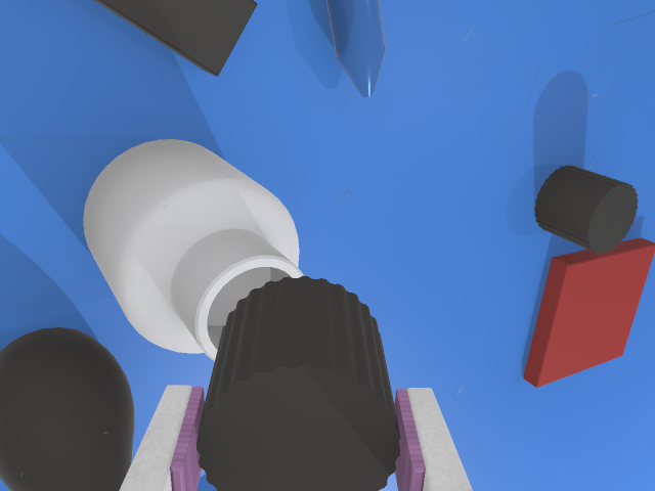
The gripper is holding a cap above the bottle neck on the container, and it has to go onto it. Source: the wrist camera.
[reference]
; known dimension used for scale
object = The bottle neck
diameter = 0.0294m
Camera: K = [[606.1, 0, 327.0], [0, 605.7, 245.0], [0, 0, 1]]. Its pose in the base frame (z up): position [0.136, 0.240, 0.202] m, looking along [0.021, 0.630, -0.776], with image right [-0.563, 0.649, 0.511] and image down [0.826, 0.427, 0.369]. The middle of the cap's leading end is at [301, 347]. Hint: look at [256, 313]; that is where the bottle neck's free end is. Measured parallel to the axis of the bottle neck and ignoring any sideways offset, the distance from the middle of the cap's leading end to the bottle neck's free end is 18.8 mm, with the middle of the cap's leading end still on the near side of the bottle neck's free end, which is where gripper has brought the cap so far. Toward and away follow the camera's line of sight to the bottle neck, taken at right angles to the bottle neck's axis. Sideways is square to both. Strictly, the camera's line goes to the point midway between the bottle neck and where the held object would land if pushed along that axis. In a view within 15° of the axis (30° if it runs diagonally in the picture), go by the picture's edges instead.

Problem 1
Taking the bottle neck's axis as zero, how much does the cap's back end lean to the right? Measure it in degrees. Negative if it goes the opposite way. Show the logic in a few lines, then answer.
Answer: Leading end at [301, 347]
30 mm back along its center line: [299, 448]
If it were straight, that would be at [384, 434]
The difference has a component of 71.7 px to the left
At about 6.04 px/mm, that's 71.7 / 6.04 = 11.9 mm
Its back end leans asin(11.9 / 30) = 23° that way, so its leading end points to the right
Answer: -23

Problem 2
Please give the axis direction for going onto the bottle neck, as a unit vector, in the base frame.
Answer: [0.00, 0.00, -1.00]

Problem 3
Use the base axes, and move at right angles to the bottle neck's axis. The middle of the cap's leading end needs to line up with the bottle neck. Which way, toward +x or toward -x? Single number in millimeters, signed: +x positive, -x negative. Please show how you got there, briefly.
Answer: Move to the right ≈ -2.2 mm, along [-0.96, 0.28, 0.00]
Move away from the viewer ≈ 0.0 mm, along [0.28, 0.96, 0.00]
x: -2.2 × -0.96 + 0.0 × 0.28 = 2.1 mm
Answer: 2.1

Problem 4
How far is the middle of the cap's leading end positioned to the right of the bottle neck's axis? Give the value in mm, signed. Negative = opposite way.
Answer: 2.2

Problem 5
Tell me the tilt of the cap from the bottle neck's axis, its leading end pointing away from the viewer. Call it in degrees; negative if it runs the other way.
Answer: 18

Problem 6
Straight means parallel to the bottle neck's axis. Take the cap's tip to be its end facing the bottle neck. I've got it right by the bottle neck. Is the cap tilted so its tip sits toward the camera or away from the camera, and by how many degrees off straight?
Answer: Tip away from the camera, 18°

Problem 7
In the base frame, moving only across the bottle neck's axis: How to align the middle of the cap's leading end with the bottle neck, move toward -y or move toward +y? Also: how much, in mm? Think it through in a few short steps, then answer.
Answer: Move to the right ≈ -2.2 mm, along [-0.96, 0.28, 0.00]
Move away from the viewer ≈ 0.0 mm, along [0.28, 0.96, 0.00]
y: -2.2 × 0.28 + 0.0 × 0.96 = -0.6 mm
Answer: 0.6 mm -y

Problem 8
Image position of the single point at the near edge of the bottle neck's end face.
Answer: [221, 277]

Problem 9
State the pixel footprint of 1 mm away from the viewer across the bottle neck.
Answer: 3.3

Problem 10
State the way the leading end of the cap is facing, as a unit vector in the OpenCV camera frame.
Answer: [-0.03, -0.41, 0.91]

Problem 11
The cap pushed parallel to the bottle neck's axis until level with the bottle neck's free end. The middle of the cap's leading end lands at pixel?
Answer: [263, 307]
